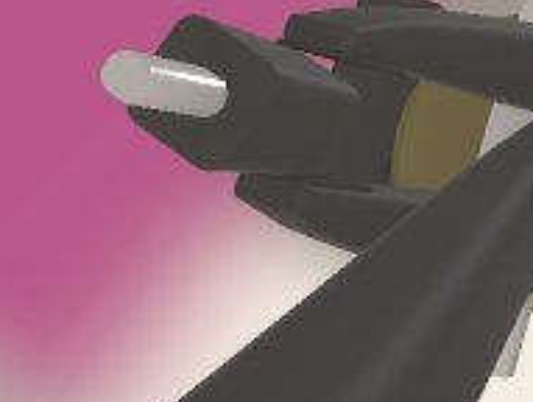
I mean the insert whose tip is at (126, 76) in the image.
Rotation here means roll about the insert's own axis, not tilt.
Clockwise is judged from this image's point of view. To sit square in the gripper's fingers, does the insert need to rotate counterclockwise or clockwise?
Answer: Counterclockwise
